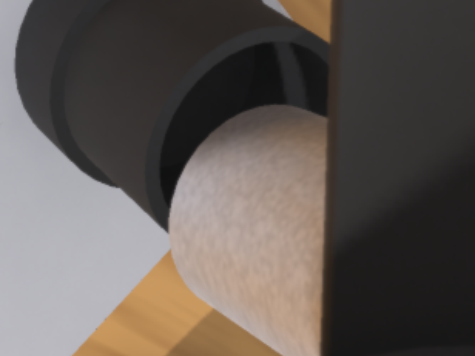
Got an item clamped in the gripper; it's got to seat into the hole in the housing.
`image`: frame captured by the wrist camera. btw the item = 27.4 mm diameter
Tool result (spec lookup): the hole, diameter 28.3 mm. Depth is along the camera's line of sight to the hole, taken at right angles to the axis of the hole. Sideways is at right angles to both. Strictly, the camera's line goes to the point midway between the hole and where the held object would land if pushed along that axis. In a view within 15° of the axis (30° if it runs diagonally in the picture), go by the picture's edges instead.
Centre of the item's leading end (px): (264, 210)
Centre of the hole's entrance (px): (255, 143)
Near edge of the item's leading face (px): (191, 156)
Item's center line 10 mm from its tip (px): (310, 234)
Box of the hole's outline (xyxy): [159, 41, 341, 238]
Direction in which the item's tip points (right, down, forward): [-0.60, -0.25, 0.76]
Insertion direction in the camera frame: [-0.61, -0.43, 0.67]
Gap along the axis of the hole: 6.9 mm
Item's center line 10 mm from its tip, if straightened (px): (310, 248)
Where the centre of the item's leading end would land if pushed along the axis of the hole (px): (235, 185)
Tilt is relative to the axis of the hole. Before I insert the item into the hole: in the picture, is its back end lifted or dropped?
Lifted
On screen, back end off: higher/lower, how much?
Higher, 8°
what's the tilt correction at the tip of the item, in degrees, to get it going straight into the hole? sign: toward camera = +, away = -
+8°
